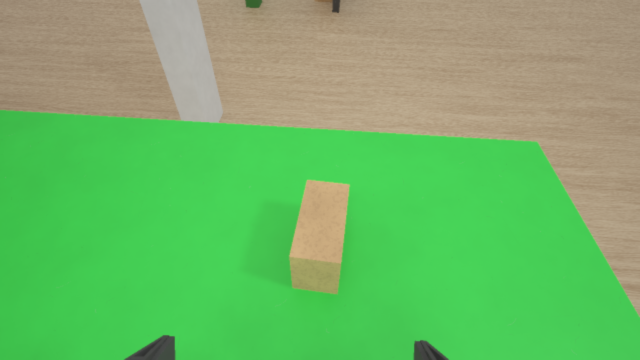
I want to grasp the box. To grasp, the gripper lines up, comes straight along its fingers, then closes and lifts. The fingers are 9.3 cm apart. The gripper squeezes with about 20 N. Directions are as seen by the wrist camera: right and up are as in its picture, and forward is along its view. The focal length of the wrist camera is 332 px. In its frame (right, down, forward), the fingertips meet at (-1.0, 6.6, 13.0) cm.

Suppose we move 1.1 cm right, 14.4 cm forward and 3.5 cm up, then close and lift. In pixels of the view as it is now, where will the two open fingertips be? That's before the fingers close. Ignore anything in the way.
(264, 216) and (377, 219)

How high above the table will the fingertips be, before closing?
4.7 cm

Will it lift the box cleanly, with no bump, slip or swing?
Yes.

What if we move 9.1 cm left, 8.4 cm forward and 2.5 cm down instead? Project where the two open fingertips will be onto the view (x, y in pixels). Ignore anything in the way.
(91, 320) and (235, 322)

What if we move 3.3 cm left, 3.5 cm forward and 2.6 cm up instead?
(140, 259) and (327, 263)

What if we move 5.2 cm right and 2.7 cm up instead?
(308, 279) and (546, 284)

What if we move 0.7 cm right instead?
(193, 347) and (431, 352)
